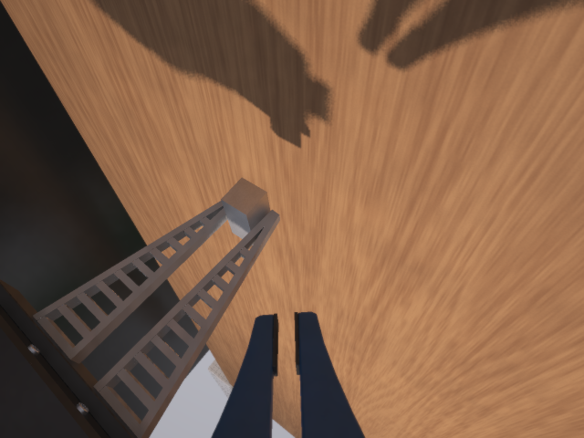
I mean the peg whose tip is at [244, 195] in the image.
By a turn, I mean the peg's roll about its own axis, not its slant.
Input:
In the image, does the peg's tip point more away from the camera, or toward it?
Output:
toward

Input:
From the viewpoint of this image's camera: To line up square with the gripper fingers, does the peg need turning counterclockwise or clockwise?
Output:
clockwise
